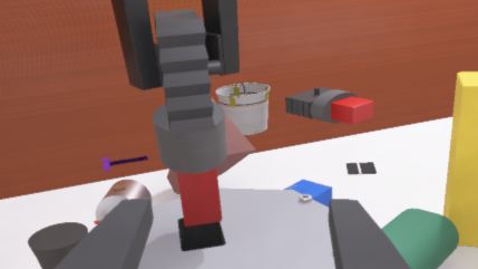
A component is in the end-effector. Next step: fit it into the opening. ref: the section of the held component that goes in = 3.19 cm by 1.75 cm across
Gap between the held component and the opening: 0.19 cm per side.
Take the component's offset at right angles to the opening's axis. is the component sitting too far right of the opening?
yes
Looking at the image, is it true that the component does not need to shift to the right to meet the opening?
Yes
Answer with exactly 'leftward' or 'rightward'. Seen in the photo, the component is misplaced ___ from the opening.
rightward
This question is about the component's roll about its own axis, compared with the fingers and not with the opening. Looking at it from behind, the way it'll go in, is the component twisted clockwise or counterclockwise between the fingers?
clockwise
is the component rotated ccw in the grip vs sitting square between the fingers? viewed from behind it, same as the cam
no
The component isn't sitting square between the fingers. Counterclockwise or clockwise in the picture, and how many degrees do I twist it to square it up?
Counterclockwise, 21.1°
